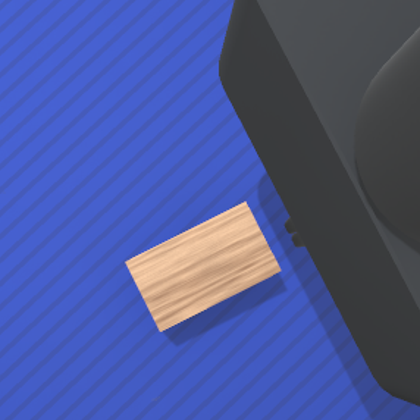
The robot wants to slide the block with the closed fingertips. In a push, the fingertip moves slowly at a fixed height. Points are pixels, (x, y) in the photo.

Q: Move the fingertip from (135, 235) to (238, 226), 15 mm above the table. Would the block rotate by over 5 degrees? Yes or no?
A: Yes
